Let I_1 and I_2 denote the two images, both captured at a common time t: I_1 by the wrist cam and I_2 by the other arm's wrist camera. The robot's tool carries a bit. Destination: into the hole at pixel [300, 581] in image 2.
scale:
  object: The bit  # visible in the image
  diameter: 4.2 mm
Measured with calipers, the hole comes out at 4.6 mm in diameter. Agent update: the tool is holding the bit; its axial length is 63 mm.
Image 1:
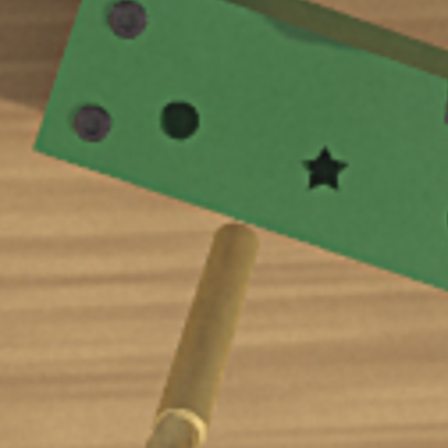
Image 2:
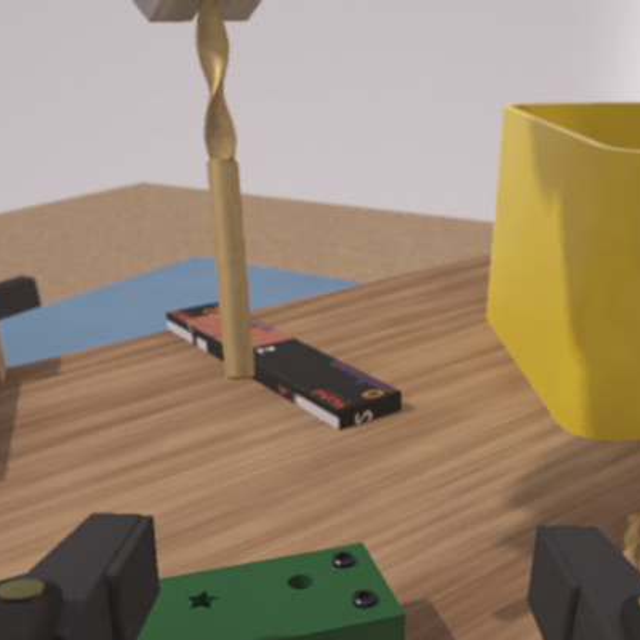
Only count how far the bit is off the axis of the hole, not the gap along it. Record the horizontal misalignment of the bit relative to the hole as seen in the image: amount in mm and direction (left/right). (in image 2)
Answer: 6.9 mm left
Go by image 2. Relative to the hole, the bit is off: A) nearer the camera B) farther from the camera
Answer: A
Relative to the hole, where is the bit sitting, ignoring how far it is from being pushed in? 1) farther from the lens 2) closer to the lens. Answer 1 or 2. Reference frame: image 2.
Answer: 2
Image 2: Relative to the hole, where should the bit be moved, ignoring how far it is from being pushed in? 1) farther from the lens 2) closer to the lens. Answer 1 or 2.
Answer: 1
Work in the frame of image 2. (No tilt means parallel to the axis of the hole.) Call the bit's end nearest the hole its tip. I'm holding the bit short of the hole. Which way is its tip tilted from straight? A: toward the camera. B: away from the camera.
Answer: A
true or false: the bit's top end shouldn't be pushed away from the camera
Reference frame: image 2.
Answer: true
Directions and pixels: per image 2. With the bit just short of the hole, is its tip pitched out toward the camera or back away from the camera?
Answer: Out toward the camera
